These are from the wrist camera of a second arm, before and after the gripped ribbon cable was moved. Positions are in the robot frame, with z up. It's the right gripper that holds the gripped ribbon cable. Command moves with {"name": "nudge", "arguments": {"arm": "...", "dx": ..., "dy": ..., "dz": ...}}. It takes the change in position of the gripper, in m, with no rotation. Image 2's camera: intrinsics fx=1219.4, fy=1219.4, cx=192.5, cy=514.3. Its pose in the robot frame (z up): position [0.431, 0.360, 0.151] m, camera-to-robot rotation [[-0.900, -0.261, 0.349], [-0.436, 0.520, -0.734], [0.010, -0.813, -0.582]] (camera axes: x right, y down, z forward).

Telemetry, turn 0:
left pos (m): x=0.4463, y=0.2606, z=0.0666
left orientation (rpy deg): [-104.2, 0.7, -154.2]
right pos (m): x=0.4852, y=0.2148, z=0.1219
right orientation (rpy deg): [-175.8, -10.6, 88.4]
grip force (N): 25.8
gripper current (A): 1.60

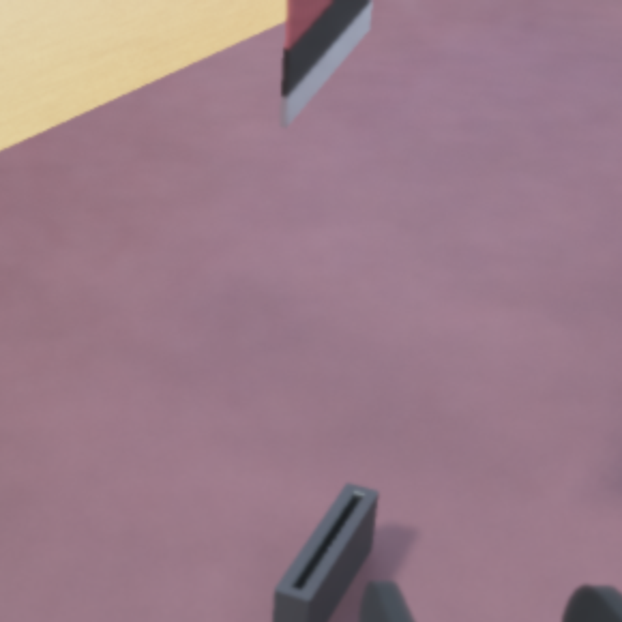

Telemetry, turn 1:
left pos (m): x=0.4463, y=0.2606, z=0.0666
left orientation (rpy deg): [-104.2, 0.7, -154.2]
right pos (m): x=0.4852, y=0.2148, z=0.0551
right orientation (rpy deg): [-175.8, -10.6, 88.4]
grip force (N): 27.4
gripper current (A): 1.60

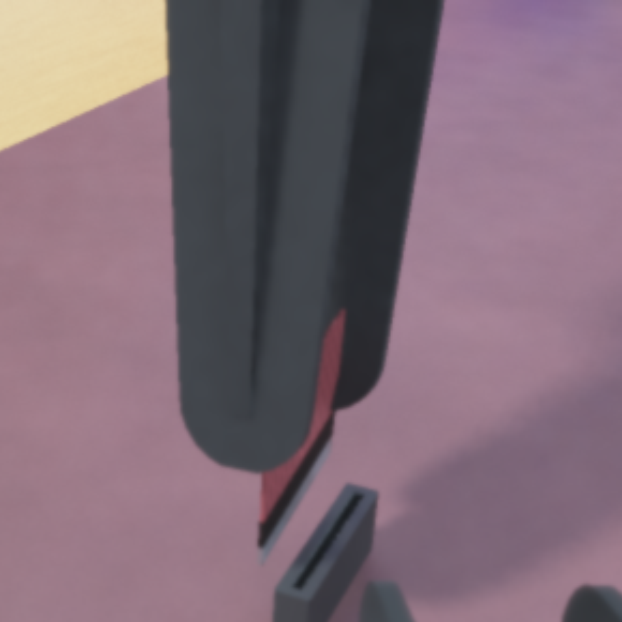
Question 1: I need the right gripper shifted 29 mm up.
{"name": "nudge", "arguments": {"arm": "right", "dx": 0.0000, "dy": 0.0000, "dz": 0.0290}}
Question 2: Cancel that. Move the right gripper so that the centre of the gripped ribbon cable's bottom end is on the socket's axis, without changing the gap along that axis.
{"name": "nudge", "arguments": {"arm": "right", "dx": -0.0062, "dy": 0.0003, "dz": 0.0000}}
